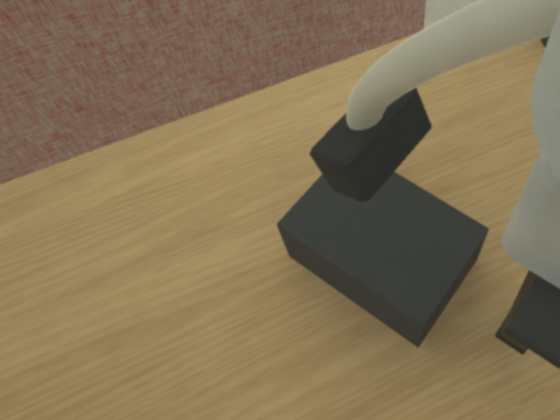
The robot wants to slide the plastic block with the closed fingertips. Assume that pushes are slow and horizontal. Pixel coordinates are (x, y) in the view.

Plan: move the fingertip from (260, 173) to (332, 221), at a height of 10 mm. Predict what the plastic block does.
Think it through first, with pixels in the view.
In the view, it goes mostly right.
The center of mass is at (382, 243). Projected to the push's height, it's at (382, 251).
The push's line passes through the center of mass.
Pushing right, through the center of mass, slides it with almost no turn.
Answer: It slides along with almost no turn.
